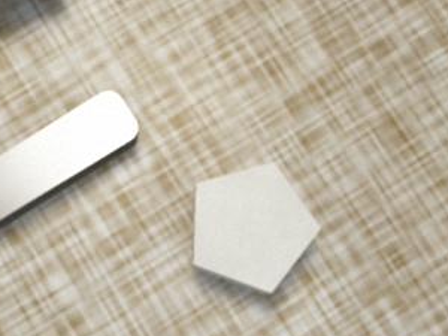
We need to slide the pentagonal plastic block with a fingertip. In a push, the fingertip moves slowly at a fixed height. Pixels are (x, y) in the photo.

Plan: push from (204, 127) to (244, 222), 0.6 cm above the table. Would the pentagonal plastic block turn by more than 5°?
No
